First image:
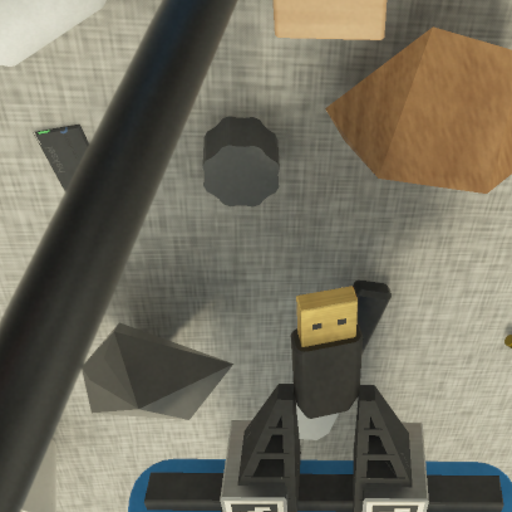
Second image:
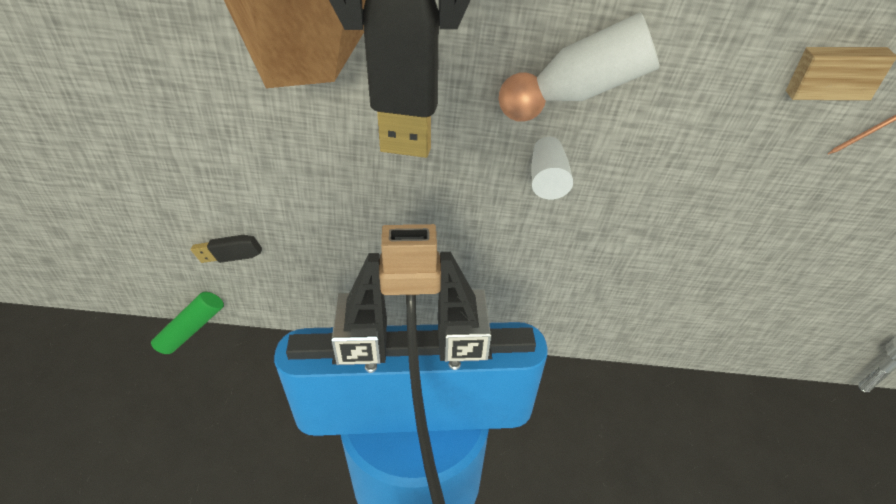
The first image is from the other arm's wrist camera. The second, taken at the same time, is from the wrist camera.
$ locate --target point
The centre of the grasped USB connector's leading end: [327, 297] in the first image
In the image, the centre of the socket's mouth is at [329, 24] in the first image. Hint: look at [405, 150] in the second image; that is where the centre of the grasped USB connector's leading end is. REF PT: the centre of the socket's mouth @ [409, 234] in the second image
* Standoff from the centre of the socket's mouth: 48.1 mm

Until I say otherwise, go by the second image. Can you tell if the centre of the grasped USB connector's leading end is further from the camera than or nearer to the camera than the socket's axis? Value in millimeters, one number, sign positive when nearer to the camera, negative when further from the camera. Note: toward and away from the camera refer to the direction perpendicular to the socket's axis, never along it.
20.6

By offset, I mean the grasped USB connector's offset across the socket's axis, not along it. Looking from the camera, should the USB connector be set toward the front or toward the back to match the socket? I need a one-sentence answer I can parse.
It should be set toward the back.
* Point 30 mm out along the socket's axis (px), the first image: [329, 164]

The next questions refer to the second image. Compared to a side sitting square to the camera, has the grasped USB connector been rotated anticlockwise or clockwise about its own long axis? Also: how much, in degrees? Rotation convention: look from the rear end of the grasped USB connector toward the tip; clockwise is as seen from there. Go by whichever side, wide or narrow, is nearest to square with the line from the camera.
15 degrees clockwise

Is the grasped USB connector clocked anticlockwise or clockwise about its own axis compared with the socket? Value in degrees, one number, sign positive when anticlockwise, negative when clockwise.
-14

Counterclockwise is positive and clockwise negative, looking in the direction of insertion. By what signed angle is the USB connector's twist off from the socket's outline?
-14°
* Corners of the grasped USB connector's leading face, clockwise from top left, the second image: [384, 142], [431, 148], [427, 158], [379, 152]
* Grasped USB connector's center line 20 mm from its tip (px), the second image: [403, 75]
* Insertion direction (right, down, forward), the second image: [-0.03, 0.71, 0.71]
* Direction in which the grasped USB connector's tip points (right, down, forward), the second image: [-0.03, 0.71, 0.71]
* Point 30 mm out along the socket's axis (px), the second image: [406, 161]
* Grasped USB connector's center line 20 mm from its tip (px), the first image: [326, 357]

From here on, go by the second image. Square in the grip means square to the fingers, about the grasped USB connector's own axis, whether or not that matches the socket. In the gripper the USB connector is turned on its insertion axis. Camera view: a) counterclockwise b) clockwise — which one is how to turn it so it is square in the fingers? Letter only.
a

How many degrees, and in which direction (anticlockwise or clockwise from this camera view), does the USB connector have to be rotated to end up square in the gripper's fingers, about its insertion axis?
15°, anticlockwise
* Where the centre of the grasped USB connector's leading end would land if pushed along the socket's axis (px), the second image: [410, 280]
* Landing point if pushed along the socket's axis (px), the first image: [328, 88]

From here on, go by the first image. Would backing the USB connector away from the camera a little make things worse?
No

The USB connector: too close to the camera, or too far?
Too close
